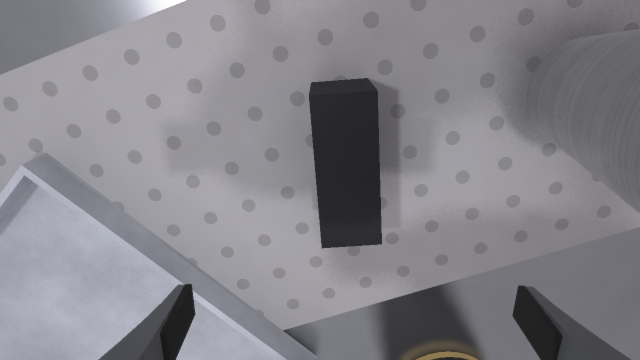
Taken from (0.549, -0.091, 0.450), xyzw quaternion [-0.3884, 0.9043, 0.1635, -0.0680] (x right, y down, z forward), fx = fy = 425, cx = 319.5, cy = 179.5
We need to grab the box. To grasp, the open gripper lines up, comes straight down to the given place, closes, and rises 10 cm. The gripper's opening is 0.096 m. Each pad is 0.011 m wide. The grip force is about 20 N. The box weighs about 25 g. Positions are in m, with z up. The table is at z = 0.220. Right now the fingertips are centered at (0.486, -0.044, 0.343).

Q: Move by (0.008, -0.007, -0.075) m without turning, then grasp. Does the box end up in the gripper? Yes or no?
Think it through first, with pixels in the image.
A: Open fingertips: (236, 178) and (446, 179)
Their height above the table: 0.048 m
Way in: clear.
Between the pads: nothing. They close 0.004 m short of it.
Answer: No

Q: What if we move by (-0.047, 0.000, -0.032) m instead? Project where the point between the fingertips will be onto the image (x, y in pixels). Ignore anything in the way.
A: (427, 323)
